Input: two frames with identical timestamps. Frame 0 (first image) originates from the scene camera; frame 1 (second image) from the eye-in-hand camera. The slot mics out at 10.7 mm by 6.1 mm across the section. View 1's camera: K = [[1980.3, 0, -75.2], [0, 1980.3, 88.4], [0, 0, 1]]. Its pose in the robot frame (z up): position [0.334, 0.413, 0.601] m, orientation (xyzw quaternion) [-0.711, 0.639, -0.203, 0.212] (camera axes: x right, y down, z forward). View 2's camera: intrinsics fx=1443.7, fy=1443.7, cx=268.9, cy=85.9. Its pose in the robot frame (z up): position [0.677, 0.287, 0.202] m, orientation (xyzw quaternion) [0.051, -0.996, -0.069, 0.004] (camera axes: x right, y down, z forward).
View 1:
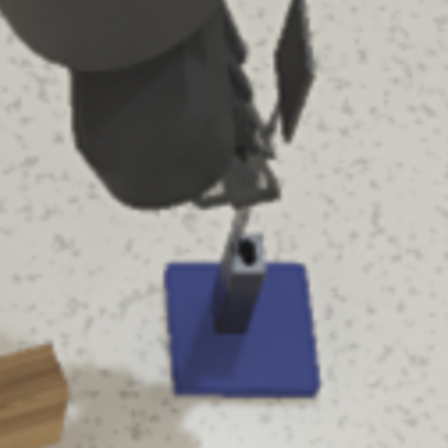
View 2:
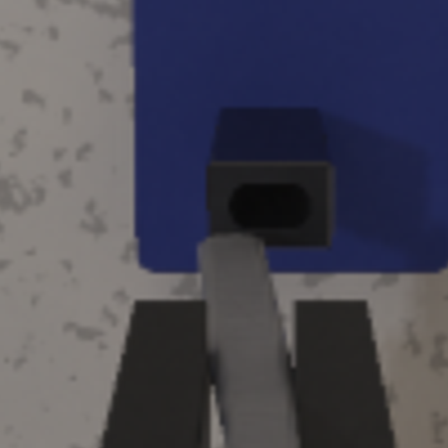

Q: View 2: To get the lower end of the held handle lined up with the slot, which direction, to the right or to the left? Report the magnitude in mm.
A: 5.1 mm right
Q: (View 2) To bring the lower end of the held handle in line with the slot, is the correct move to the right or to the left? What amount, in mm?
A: 5.1 mm right
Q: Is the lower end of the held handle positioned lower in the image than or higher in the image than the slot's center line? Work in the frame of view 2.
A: Lower
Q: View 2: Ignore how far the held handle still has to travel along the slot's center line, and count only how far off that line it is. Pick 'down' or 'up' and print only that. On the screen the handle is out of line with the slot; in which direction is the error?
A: down
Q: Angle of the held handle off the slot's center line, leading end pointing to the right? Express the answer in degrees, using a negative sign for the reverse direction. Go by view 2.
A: -4
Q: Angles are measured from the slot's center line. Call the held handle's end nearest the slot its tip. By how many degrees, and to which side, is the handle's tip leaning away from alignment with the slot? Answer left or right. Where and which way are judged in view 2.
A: 4 degrees, left
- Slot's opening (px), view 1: (247, 252)
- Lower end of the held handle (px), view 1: (235, 235)
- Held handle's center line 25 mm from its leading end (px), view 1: (246, 201)
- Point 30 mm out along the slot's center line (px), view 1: (261, 206)
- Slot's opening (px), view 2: (269, 206)
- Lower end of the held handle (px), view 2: (230, 242)
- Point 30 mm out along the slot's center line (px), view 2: (270, 267)
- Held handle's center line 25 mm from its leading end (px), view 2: (239, 298)
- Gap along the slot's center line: 2.5 mm
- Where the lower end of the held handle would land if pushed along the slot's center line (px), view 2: (230, 237)
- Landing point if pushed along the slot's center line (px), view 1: (234, 239)
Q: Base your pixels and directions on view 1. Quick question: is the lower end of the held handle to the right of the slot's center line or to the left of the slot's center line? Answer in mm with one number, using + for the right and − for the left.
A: -5.6
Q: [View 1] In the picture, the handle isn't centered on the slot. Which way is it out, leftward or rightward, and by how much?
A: Leftward, 5.6 mm
